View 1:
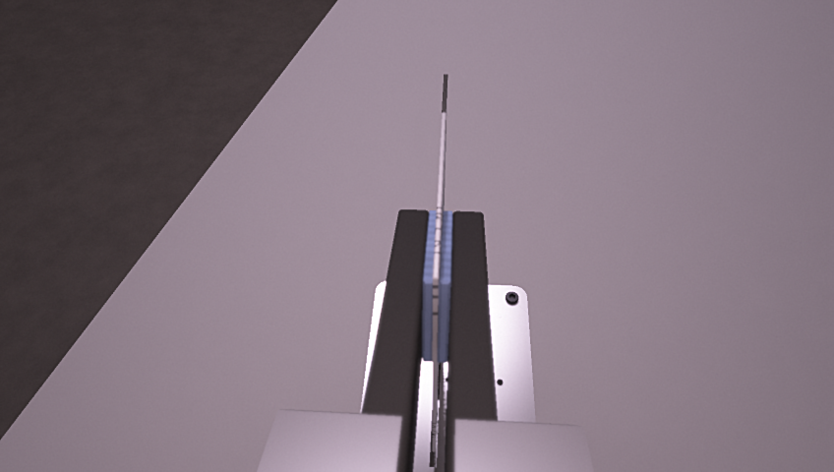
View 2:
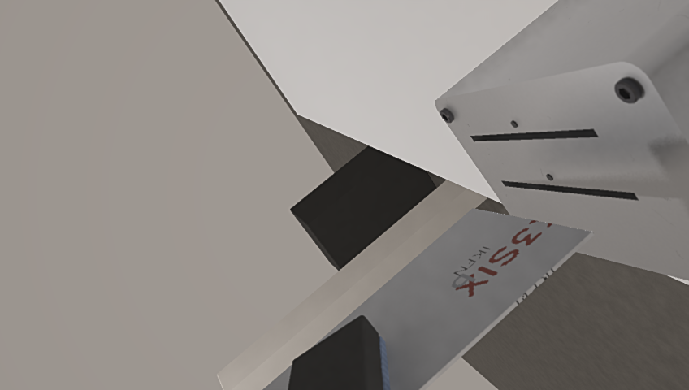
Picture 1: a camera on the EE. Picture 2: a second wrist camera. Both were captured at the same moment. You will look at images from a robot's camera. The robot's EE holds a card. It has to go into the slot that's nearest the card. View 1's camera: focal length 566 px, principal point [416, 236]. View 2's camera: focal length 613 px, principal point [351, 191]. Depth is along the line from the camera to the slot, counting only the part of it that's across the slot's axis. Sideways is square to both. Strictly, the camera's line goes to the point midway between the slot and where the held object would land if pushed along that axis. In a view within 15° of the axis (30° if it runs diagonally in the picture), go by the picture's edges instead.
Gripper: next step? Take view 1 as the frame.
It's lined up and straight, so slide it straight in.
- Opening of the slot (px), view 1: [436, 379]
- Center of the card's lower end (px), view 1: [437, 362]
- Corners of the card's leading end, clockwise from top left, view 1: [439, 292], [441, 292], [435, 446], [432, 446]
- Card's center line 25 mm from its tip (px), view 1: [438, 321]
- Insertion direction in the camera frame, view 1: [0.02, 0.62, 0.78]
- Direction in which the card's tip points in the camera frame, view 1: [0.02, 0.62, 0.78]
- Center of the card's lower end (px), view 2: [523, 218]
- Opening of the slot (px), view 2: [558, 188]
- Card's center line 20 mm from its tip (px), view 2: [464, 271]
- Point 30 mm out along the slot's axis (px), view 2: [471, 266]
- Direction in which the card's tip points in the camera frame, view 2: [0.76, -0.63, 0.17]
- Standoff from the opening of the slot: 12 mm
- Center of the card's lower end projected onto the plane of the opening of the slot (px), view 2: [557, 188]
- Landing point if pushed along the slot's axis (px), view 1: [437, 379]
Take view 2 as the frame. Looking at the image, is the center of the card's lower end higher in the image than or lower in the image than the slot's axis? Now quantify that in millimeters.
0 mm
